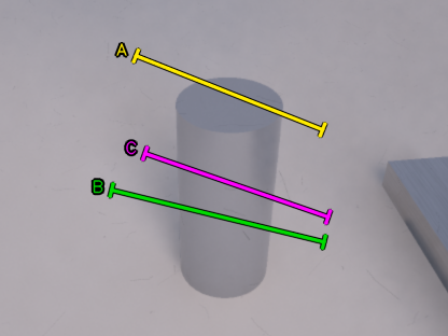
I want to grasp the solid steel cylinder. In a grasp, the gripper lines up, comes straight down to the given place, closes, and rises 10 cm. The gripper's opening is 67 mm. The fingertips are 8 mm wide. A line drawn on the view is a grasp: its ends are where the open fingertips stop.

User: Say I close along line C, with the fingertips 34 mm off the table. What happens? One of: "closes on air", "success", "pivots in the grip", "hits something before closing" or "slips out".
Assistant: success
